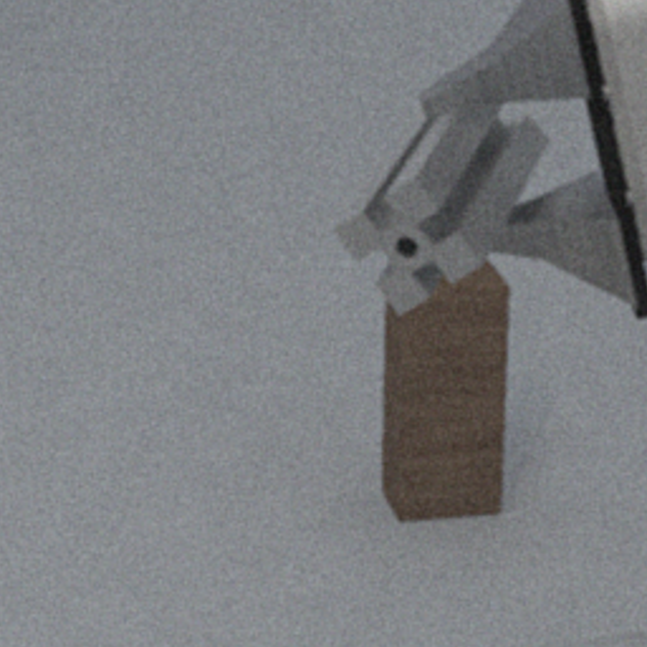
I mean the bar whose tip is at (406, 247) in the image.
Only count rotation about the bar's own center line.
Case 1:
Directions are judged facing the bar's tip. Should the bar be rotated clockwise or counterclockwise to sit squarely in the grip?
clockwise

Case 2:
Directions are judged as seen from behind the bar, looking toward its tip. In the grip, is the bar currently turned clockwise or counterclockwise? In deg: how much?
27° clockwise
